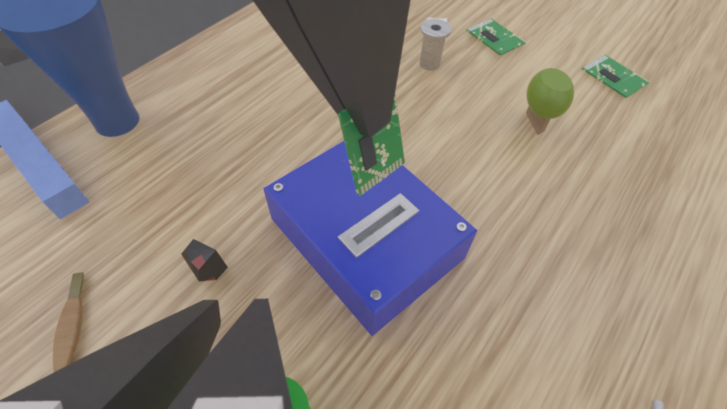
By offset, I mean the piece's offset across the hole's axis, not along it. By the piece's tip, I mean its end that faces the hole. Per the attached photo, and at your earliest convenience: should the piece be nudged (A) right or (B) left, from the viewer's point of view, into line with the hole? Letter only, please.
A
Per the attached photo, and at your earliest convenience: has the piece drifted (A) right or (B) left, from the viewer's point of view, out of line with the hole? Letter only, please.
B
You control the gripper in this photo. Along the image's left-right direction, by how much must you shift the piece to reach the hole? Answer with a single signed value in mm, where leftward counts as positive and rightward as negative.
-1 mm
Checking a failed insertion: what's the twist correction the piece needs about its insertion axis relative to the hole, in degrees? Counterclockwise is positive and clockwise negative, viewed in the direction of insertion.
-4°
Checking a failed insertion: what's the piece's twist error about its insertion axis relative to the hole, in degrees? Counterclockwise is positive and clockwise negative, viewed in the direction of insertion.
4°
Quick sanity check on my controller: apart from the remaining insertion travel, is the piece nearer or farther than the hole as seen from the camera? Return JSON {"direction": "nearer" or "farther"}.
{"direction": "farther"}
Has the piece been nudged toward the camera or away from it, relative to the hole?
Away from it
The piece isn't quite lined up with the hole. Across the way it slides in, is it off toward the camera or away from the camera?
away
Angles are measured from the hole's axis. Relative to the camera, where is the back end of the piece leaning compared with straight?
Away from the camera
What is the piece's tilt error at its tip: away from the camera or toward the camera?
The tip is off by 13° toward the camera.
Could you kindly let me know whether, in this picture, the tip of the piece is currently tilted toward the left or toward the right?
The tip is tilted toward the right.
